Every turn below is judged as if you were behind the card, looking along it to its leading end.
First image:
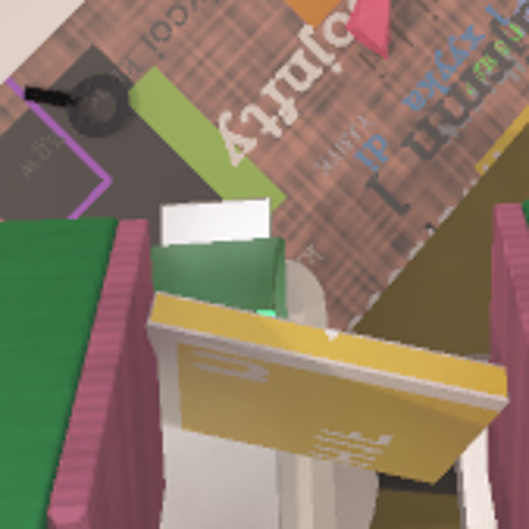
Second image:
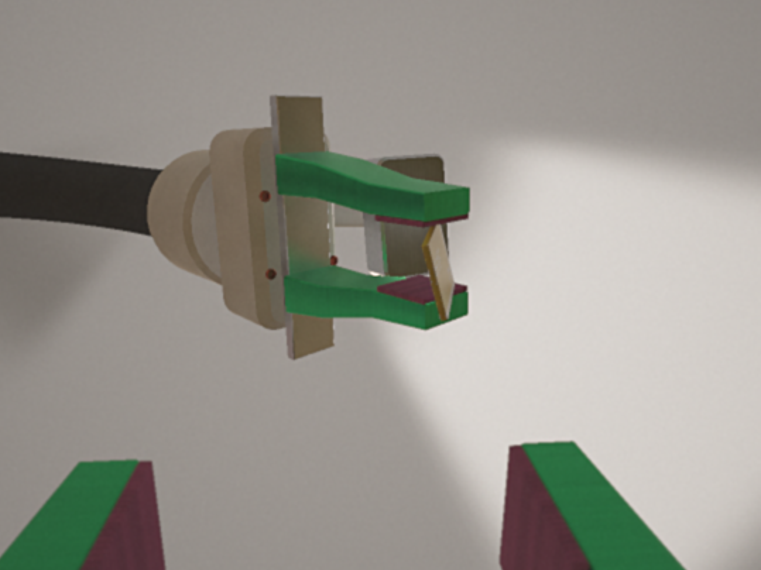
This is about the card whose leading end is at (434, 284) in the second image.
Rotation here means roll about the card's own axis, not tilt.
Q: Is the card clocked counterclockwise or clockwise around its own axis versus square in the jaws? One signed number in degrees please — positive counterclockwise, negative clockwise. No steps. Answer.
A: -13
